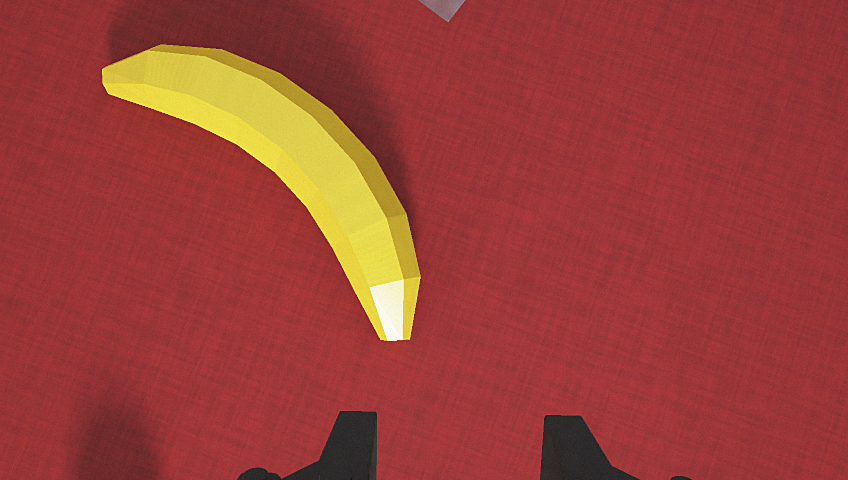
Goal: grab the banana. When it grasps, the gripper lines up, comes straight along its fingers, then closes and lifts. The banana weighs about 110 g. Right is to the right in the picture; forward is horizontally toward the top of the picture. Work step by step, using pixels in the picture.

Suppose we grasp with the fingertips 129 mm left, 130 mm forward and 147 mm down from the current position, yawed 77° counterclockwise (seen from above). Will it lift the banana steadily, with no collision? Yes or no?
Open fingertips: [132, 118] and [155, 37]
Their height above the table: 11 mm
Way in: clear.
The fingers overlap it by 20 mm from their tips.
Width at the pads: 28 mm
Once gripped, the pads press on it about 5° from head-on.
Weight: about 110 g
Center of mass: [290, 156]
The pads can hold that.
Answer: Yes
